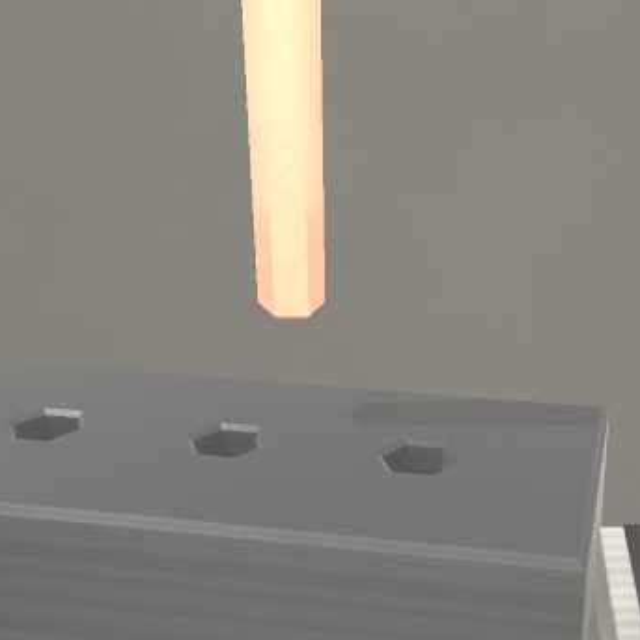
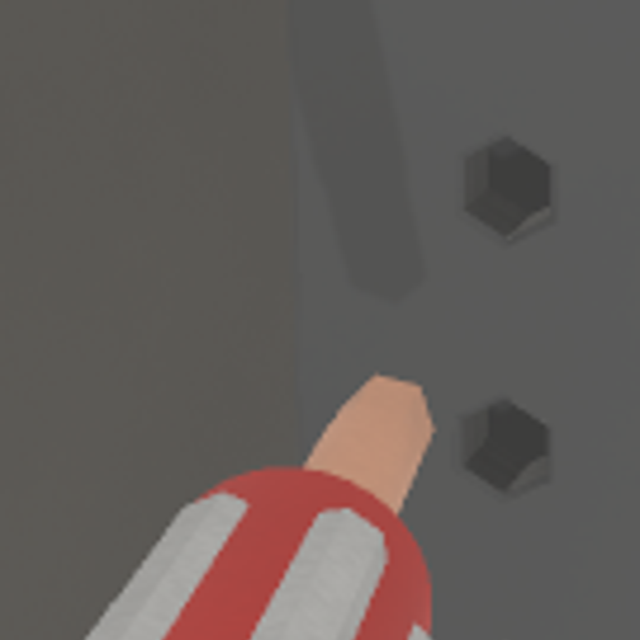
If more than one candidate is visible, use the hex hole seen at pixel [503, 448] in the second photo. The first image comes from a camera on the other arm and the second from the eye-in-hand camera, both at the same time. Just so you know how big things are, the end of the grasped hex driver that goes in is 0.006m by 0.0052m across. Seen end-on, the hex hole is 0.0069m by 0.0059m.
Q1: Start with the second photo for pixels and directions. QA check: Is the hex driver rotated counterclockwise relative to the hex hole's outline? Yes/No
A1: Yes
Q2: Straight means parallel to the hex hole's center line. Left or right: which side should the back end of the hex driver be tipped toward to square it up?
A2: Left
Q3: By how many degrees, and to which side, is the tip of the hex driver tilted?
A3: 10° to the left
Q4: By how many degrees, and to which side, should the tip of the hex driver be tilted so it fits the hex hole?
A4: 10° to the right
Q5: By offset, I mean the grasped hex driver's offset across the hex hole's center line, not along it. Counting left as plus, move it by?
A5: -4.3 mm
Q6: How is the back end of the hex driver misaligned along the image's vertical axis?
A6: Tilted up
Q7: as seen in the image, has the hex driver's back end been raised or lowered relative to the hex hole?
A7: it's been raised.
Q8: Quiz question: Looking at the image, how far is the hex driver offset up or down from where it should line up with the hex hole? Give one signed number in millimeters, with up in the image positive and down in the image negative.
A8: +5.7 mm
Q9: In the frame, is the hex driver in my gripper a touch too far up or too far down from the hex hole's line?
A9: up
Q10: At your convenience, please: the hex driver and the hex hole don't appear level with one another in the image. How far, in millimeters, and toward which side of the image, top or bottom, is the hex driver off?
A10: Toward the top, 5.7 mm
